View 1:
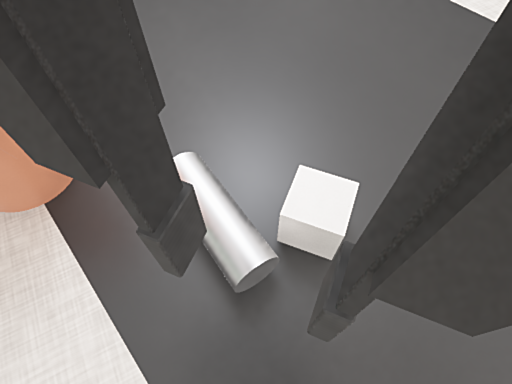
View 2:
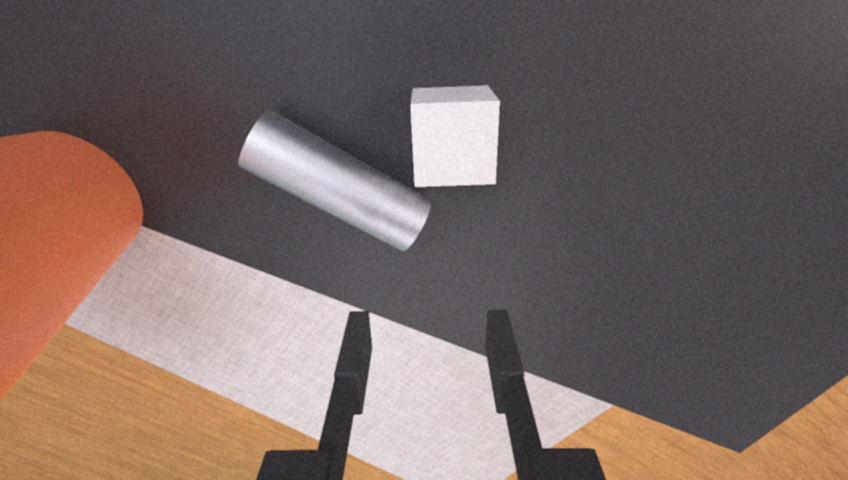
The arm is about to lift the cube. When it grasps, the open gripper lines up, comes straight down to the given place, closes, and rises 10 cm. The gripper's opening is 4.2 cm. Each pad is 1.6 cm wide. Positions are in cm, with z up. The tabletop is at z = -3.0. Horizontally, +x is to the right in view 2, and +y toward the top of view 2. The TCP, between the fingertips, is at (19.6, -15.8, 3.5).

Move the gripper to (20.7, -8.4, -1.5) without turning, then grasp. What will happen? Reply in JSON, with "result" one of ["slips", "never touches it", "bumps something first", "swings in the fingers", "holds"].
{"result": "holds"}

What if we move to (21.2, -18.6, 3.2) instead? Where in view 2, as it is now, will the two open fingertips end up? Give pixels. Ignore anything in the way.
(415, 378) and (519, 378)

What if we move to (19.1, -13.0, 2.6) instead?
(355, 254) and (474, 252)

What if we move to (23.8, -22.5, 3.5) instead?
(474, 446) and (568, 446)
